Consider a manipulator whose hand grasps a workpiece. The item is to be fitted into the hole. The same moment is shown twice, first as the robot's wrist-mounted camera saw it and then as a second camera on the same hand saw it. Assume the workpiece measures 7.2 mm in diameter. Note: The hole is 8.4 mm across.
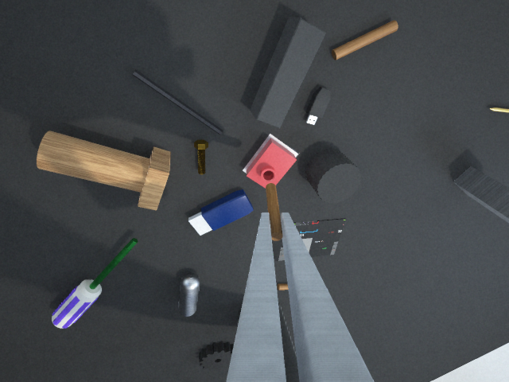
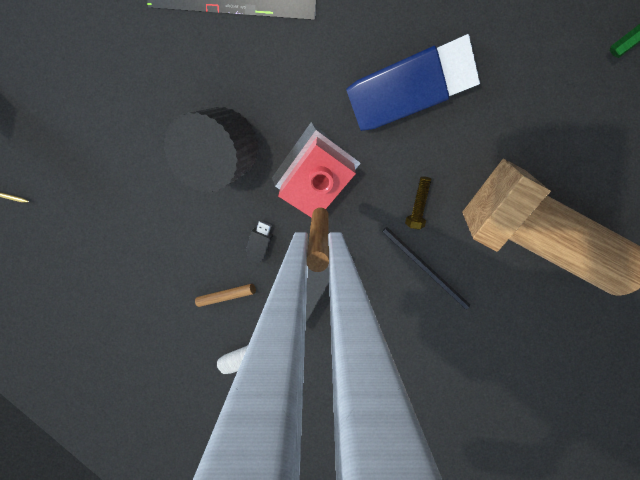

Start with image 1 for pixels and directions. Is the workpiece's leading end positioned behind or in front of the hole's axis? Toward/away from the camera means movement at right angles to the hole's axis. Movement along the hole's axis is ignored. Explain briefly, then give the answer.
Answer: Image 1: tip at (270, 187), hole at (268, 175)
Image 2: tip at (320, 215), hole at (320, 182)
Let g be the gap along the axis, d the offset away from image 1's camera, and s the offset to the right in image 1
s ≈ 0.1 mm
In image 1 it looks 8.0 mm out along the axis: 0.41 g + 0.91 d = 8.0
In image 2 it looks 13.9 mm out along the axis: 0.42 g - 0.88 d + 0.23 s = 13.9
Solving: g = 26.5 mm, d = -3.1 mm
Answer: in front
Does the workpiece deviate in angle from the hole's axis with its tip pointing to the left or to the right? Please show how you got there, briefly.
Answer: Tip at (270, 187)
30 mm back along its center line: (274, 216)
If it were straight, that would be at (275, 208)
The difference has a component of 2.3 px to the left
At about 1.65 px/mm, that's 2.3 / 1.65 = 1.4 mm
Its rear end leans asin(1.4 / 30) = 3° that way, so its tip points to the right
Answer: right
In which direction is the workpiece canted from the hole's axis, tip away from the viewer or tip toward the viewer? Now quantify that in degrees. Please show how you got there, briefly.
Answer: Tip at (270, 187)
30 mm back along its center line: (274, 216)
If it were straight, that would be at (275, 208)
The difference has a component of 8.1 px away from the viewer
At about 1.41 px/mm, that's 8.1 / 1.41 = 5.7 mm
Its rear end leans asin(5.7 / 30) = 11° that way, so its tip points toward the viewer
Answer: 11° toward
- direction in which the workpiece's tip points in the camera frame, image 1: [-0.02, -0.61, 0.79]
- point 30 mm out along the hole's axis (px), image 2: (318, 212)
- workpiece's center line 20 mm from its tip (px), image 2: (319, 231)
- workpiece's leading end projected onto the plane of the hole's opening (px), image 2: (321, 188)
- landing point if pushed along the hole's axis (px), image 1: (267, 172)
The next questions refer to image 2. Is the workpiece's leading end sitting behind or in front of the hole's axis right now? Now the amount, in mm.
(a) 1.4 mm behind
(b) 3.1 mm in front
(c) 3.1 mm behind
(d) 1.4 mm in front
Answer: c
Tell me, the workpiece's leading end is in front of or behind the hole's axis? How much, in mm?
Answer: 3.1 mm behind
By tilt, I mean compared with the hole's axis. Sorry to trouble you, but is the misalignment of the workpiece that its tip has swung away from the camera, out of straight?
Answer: Yes
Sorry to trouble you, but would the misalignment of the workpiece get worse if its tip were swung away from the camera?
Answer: Yes
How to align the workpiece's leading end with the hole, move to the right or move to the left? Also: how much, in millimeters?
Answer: 0.7 mm left
